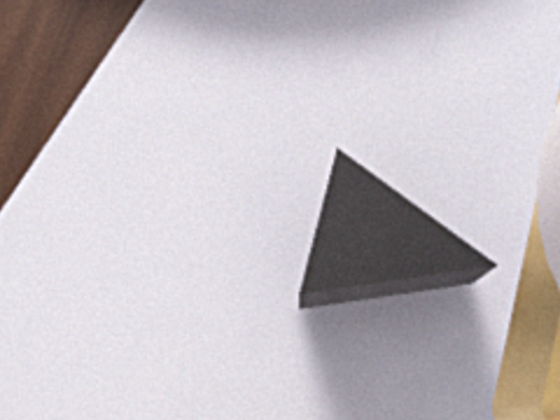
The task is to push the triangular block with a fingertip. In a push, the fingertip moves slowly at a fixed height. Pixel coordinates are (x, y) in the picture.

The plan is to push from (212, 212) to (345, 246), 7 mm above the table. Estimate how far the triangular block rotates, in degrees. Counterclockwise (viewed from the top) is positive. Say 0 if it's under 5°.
0
